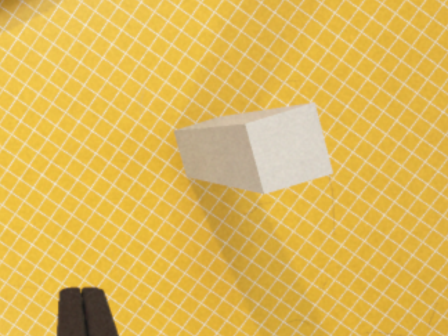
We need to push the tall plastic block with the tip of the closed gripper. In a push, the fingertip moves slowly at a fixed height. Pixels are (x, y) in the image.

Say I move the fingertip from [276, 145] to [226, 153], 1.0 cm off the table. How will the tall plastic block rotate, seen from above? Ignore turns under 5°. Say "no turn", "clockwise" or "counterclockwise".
clockwise
